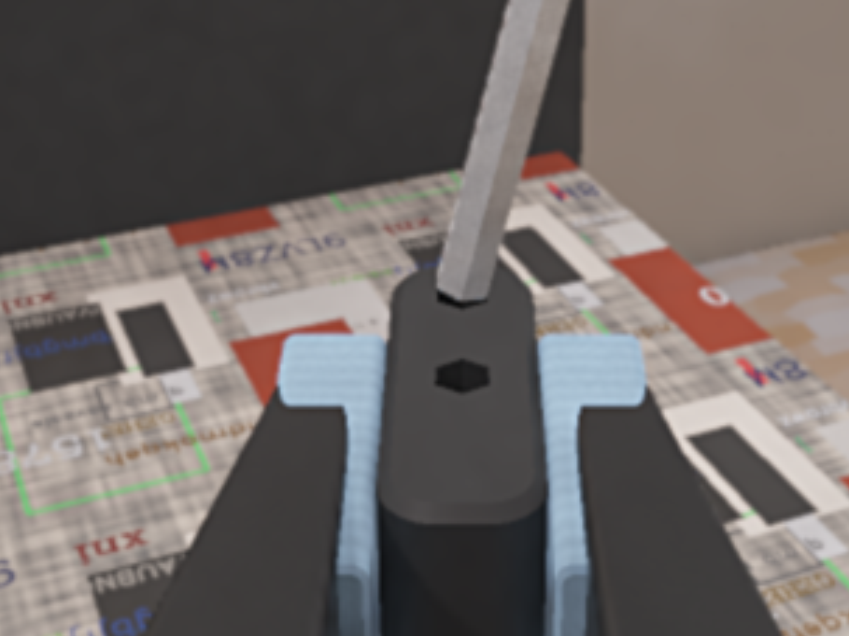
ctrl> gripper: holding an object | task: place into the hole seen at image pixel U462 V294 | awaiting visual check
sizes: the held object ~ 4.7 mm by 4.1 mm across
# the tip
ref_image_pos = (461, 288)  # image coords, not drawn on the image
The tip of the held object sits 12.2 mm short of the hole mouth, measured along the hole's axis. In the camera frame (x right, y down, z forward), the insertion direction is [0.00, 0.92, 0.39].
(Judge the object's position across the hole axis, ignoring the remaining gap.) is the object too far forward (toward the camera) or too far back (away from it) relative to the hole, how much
too far forward, 19 mm

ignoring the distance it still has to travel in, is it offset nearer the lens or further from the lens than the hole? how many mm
nearer the lens, 19 mm

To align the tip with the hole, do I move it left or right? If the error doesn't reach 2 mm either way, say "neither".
neither

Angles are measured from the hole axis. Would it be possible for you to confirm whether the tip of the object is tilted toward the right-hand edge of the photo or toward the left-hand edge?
It is tilted toward the left-hand edge.

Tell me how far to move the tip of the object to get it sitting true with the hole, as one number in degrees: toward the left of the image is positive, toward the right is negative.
-13°
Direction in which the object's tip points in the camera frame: [-0.23, 0.90, 0.37]
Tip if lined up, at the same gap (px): (462, 179)
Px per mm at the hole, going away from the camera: 5.5
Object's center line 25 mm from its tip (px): (537, 5)
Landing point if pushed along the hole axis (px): (461, 414)
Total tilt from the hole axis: 13 degrees
